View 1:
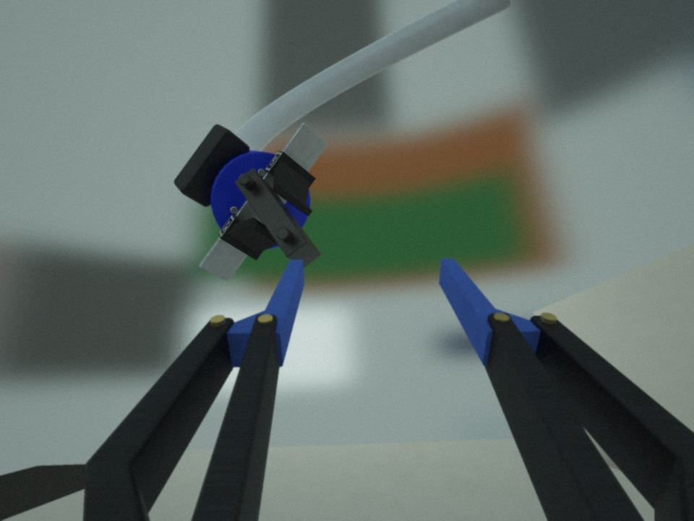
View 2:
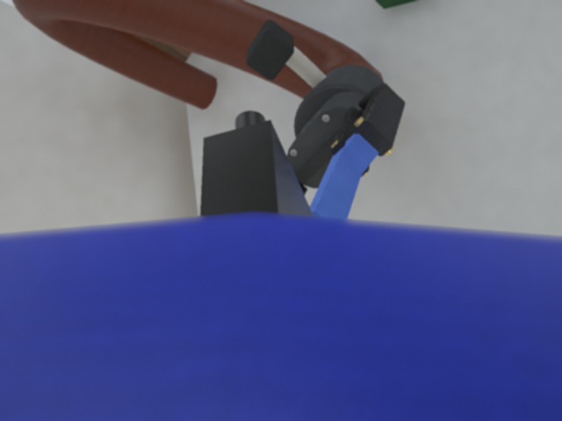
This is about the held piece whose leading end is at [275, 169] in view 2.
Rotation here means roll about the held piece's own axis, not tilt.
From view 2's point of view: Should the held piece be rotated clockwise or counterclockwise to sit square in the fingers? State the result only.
clockwise
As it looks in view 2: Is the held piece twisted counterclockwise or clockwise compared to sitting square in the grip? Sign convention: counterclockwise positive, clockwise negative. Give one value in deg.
16.7
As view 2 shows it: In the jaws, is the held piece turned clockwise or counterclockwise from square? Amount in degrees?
counterclockwise, 16.7 deg
